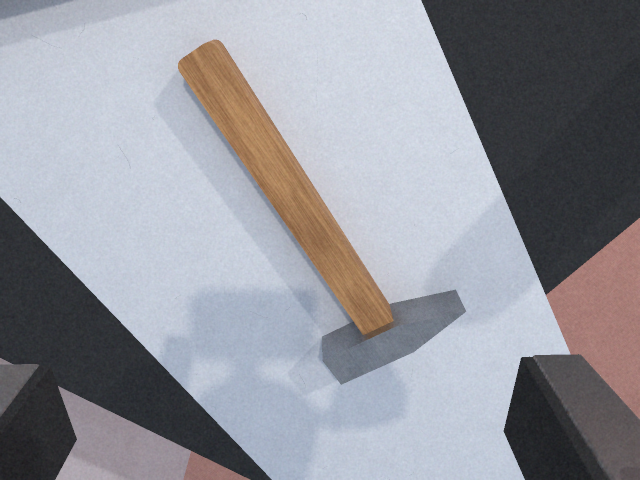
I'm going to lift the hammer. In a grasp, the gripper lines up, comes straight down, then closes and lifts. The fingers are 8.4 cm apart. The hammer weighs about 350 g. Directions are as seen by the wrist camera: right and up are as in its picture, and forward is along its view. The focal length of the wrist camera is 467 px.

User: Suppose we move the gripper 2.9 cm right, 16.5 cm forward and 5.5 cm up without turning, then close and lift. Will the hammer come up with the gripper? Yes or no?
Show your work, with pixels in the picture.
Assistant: Open fingertips: (285, 194) and (440, 192)
Their height above the table: 1.2 cm
Way in: a finger hits the hammer at (282, 214).
Answer: No

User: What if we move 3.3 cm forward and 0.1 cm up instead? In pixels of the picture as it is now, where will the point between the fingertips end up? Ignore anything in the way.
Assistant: (297, 351)

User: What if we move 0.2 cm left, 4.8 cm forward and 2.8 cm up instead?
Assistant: (293, 245)

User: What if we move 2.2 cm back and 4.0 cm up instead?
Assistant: (278, 168)
